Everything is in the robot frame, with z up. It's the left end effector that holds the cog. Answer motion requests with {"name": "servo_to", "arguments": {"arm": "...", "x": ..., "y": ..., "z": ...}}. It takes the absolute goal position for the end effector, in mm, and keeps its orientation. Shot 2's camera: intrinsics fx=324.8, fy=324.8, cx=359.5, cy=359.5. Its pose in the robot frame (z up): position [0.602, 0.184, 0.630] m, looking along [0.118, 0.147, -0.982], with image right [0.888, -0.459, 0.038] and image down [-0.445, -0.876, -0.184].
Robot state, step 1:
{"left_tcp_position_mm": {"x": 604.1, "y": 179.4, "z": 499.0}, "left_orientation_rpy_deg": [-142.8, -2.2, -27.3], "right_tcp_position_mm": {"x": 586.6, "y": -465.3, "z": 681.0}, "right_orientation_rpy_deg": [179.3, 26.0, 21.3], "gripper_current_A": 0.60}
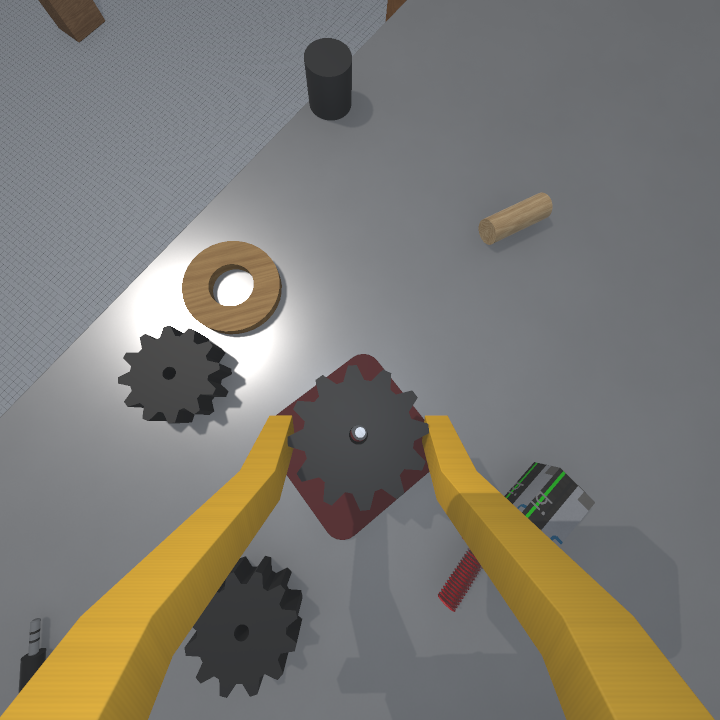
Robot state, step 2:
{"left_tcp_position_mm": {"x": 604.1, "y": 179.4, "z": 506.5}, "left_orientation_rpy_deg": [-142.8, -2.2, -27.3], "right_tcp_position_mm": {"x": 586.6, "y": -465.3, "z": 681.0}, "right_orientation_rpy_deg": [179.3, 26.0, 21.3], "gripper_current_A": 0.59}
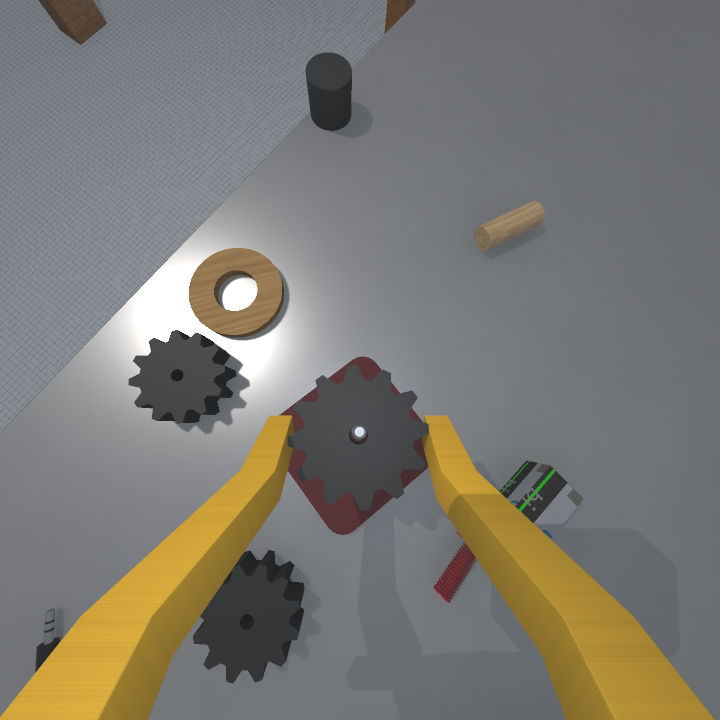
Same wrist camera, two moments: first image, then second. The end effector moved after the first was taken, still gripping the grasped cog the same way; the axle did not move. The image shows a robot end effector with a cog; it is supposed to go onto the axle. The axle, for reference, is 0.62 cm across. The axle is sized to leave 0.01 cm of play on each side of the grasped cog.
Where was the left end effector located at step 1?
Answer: {"x": 604.1, "y": 179.4, "z": 499.0}
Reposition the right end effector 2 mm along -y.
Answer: {"name": "servo_to", "arguments": {"arm": "right", "x": 586.6, "y": -467.3, "z": 681.0}}
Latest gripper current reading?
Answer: 0.59 A
